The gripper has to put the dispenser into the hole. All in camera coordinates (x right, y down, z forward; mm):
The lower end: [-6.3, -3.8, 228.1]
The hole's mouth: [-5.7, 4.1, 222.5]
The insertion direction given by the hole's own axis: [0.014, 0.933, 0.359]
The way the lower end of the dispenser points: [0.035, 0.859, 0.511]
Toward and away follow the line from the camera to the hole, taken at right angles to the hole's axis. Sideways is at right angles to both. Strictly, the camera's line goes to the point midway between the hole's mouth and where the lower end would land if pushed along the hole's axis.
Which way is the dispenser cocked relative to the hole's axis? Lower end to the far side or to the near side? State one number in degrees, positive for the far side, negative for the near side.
+9.6
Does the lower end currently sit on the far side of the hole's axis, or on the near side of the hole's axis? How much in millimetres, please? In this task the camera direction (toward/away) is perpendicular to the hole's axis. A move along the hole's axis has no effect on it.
Far side, 8.1 mm
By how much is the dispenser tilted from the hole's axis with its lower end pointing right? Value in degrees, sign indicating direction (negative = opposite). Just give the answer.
+1.5
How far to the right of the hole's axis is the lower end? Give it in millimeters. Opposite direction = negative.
-0.3
